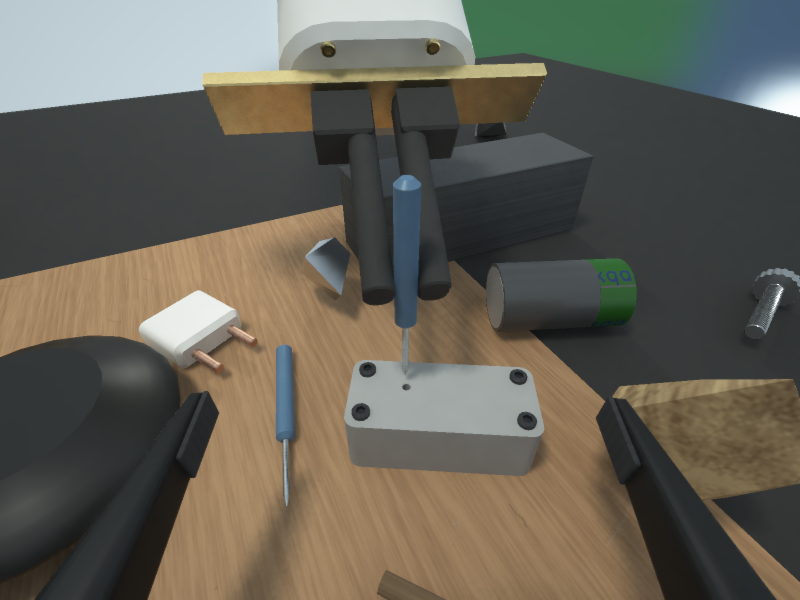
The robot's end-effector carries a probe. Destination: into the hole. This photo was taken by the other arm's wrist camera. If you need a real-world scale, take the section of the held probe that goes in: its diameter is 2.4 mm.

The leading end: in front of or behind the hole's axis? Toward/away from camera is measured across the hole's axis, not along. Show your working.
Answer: Leading end at (405, 375), hole at (406, 386)
Gap along the axis ≈ 2.3 mm
Pushed straight in, it lands at (404, 379)
Its miss has a component of 7.0 px away from the viewer
Scale that way ≈ 2.16 px/mm
Offset = 7.0 / 2.16 = 3.2 mm
So: behind
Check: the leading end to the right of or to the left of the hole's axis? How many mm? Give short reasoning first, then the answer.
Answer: Leading end at (405, 375), hole at (406, 386)
Gap along the axis ≈ 2.3 mm
Pushed straight in, it lands at (404, 379)
Its miss has a component of 1.6 px to the left
Scale that way ≈ 2.76 px/mm
Offset = 1.6 / 2.76 = 0.6 mm
So: left, 0.6 mm
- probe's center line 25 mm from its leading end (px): (405, 324)
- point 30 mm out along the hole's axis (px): (407, 324)
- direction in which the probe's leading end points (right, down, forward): [0.00, 0.78, 0.63]
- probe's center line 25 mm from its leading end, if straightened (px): (405, 324)
